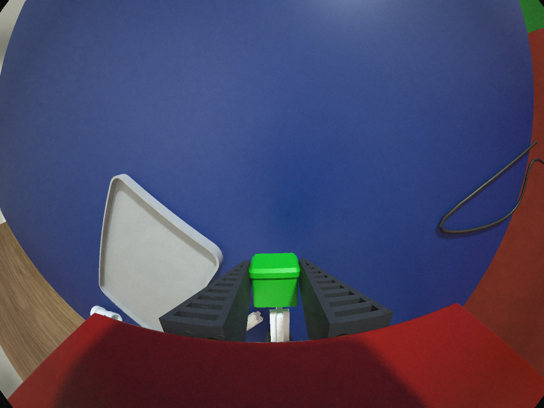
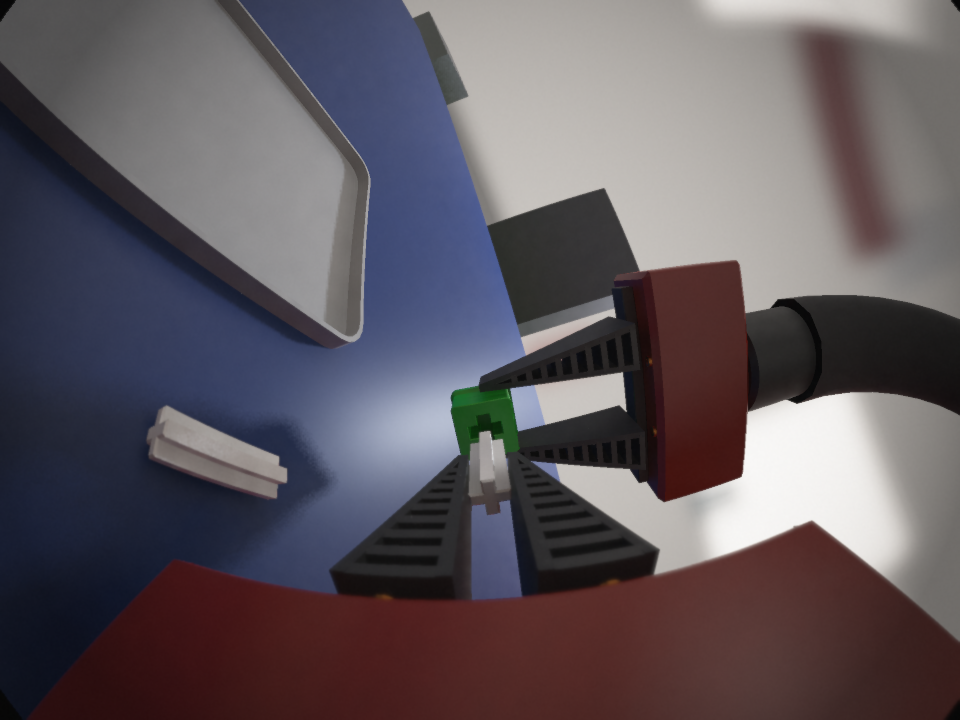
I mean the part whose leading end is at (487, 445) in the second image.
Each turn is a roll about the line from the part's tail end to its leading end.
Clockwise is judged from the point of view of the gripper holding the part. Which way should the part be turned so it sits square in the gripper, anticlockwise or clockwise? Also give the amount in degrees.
Clockwise, 6°
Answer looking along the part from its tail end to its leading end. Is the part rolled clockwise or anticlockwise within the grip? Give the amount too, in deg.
Anticlockwise, 6°
